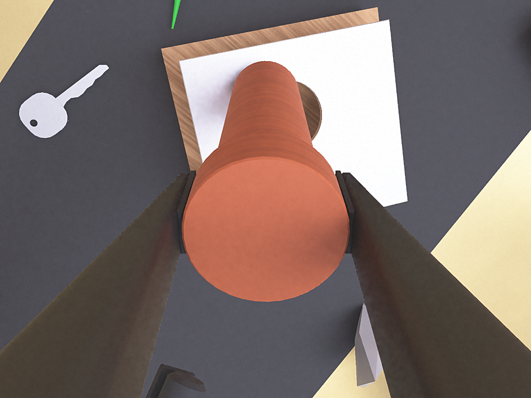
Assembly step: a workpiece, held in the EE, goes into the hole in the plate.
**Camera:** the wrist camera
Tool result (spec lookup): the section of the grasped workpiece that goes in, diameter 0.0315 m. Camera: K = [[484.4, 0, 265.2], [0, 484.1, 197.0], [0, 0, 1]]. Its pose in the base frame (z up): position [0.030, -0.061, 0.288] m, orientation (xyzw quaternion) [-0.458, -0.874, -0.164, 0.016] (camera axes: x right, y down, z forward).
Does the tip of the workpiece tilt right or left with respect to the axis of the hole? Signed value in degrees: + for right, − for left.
10

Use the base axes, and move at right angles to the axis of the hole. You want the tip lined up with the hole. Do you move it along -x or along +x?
+x

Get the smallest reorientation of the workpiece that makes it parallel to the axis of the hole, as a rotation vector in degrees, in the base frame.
[-2, -14, 0]

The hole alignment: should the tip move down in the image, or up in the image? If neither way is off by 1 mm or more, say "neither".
down

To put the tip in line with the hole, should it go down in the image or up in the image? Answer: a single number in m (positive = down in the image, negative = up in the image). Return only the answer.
0.0120

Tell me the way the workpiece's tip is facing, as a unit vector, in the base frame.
[-0.25, 0.04, -0.97]

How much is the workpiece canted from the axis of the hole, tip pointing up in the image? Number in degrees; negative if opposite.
10

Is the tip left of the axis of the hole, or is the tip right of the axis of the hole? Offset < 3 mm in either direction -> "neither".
left

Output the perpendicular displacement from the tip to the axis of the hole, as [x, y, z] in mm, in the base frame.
[2.8, 16.5, 0.0]

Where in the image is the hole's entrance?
(287, 117)

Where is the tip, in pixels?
(265, 93)

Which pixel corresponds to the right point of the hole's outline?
(322, 116)

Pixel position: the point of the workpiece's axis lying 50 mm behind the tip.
(265, 125)

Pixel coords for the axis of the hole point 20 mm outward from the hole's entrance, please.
(297, 122)

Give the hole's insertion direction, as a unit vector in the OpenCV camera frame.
[-0.18, -0.27, 0.95]

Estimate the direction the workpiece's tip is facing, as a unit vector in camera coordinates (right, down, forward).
[0.00, -0.44, 0.90]

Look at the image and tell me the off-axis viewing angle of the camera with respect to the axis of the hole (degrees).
14°

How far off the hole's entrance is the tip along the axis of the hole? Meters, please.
Can't tell exactly when looking along the axis: about 0.0000 to 0.0080 m. A look from the side would help.

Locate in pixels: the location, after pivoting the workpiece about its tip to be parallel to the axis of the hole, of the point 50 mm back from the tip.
(288, 102)

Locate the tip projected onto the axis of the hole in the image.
(289, 118)

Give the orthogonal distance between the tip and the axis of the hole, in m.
0.0167 m
